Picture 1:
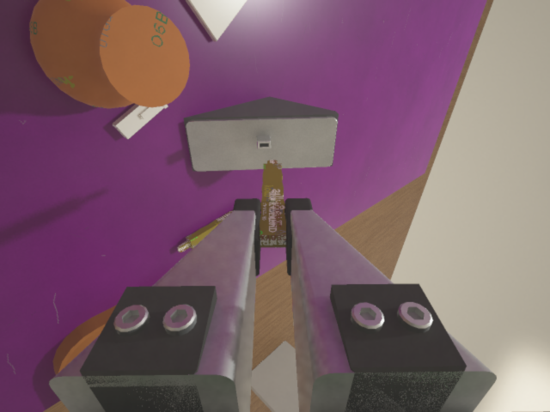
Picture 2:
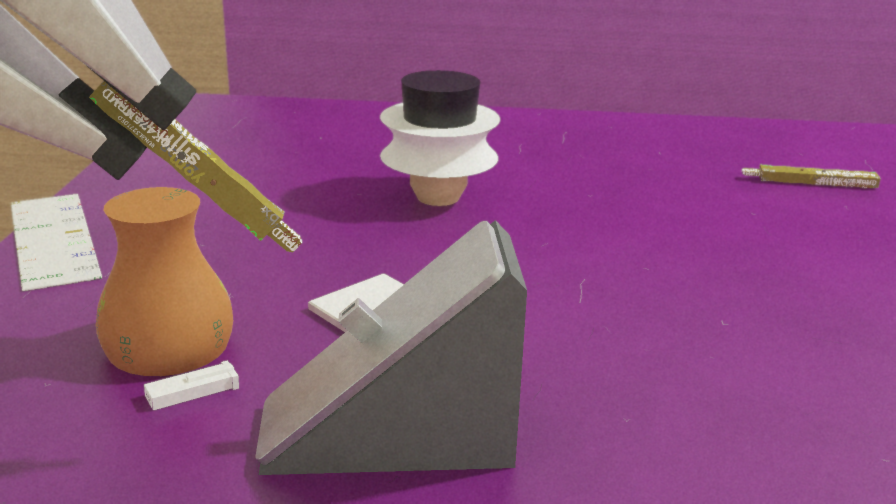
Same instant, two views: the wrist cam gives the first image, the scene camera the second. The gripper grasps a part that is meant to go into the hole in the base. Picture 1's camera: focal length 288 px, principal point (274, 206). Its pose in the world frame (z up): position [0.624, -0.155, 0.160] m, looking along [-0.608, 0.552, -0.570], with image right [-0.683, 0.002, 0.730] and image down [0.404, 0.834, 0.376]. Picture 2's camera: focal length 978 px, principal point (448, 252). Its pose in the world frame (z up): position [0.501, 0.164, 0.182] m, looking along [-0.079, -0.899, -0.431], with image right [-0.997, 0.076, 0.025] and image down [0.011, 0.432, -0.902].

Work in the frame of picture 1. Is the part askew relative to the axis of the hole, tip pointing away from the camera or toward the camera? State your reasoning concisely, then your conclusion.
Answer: Tip at (272, 161)
50 mm back along its center line: (272, 212)
If it were straight, that would be at (281, 215)
The difference has a component of 4.5 px toward the camera
At about 2.11 px/mm, that's 4.5 / 2.11 = 2.1 mm
Its tail end leans asin(2.1 / 50) = 2° that way, so its tip points away from the camera
Answer: Away

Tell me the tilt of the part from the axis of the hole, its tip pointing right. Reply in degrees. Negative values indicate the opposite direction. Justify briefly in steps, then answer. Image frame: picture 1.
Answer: Tip at (272, 161)
50 mm back along its center line: (272, 212)
If it were straight, that would be at (281, 215)
The difference has a component of 8.2 px left
At about 2.59 px/mm, that's 8.2 / 2.59 = 3.2 mm
Its tail end leans asin(3.2 / 50) = 4° that way, so its tip points right
Answer: 4
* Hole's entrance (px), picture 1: (264, 145)
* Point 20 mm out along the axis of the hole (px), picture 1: (265, 159)
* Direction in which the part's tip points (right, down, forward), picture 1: [-0.01, -0.52, 0.85]
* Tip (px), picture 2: (297, 247)
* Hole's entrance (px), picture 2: (347, 309)
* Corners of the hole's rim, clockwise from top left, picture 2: (341, 313), (354, 301), (354, 305), (341, 316)
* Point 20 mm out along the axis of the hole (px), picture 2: (299, 264)
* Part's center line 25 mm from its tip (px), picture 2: (228, 189)
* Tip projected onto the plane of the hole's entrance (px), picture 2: (356, 301)
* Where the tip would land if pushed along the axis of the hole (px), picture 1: (269, 144)

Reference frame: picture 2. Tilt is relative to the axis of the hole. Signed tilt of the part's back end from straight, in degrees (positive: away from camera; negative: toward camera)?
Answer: +3°
